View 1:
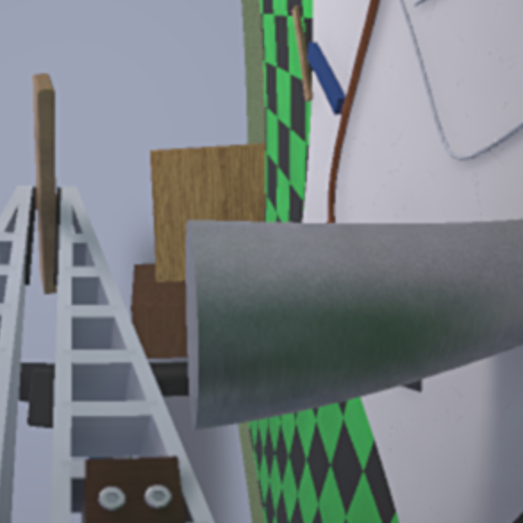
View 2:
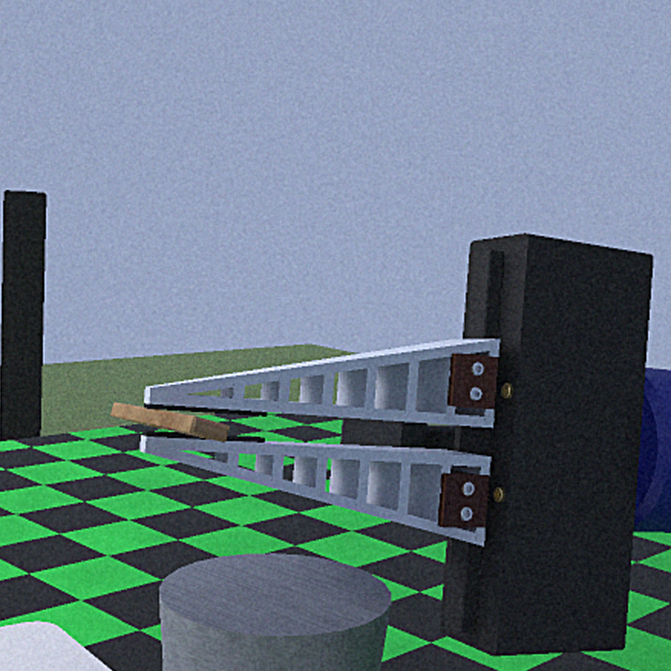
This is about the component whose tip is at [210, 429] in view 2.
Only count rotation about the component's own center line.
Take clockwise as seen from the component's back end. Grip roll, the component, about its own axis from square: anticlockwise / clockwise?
anticlockwise

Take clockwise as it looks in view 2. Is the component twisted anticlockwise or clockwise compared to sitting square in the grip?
clockwise
